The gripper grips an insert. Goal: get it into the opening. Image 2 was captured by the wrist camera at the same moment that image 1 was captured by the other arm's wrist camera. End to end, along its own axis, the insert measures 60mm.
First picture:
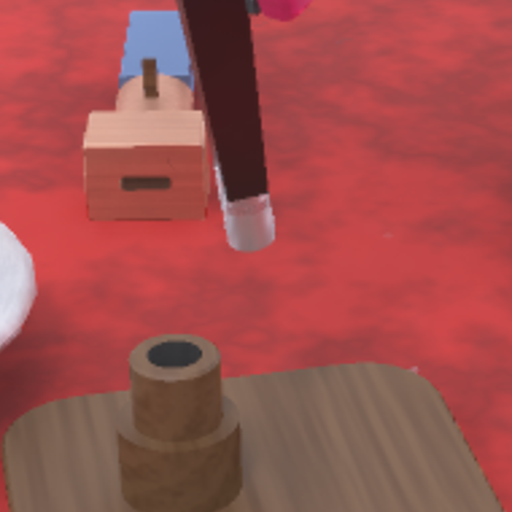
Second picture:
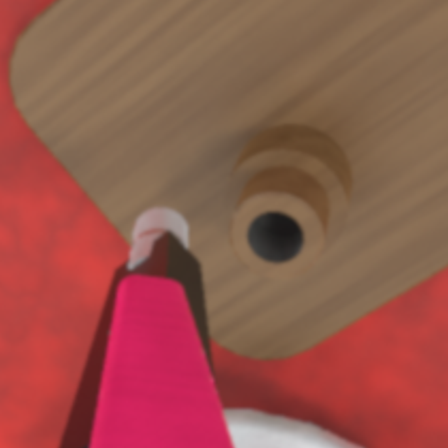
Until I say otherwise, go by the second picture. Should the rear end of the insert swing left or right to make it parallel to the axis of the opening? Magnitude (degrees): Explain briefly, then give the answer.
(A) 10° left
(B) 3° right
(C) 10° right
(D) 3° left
Leading end at [161, 230]
10 mm back along its center line: [156, 277]
If it were straight, that would be at [139, 272]
The difference has a component of 17.9 px right
At about 10.44 px/mm, that's 17.9 / 10.44 = 1.7 mm
Its rear end leans asin(1.7 / 10) = 10° that way, so its leading end points left
=> A
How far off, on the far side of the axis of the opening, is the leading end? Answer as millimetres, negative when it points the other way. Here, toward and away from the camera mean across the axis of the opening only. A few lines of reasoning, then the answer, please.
The second picture: leading end at [161, 230], opening at [275, 237]
The first picture: leading end at [252, 238], opening at [174, 354]
Let g be the gap along the axis, d the offset away from the second picture's camera, and s the offset to the right in the second picture
s ≈ -11.5 mm
In the second picture it looks 2.8 mm out along the axis: 0.42 g + 0.9 d + 0.1 s = 2.8
In the first picture it looks 13.0 mm out along the axis: 0.87 g + 0.4 d - 0.31 s = 13.0
Solving: g = 11.2 mm, d = -0.9 mm
=> -0.9
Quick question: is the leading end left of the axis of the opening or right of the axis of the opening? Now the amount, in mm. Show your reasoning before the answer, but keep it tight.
Leading end at [161, 230], opening at [275, 237]
Gap along the axis ≈ 11.4 mm
Pushed straight in, it lands at [182, 190]
Its miss has a component of 103.5 px left
Scale that way ≈ 8.97 px/mm
Offset = 103.5 / 8.97 = 11.5 mm
=> 11.5 mm left
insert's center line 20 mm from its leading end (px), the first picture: [225, 88]
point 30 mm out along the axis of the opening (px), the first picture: [160, 113]
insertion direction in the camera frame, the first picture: [-0.02, 0.85, 0.52]
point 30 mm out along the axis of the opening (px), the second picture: [233, 375]
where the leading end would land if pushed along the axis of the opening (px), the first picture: [254, 323]
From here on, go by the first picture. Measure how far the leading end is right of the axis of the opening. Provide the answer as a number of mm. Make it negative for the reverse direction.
9.6
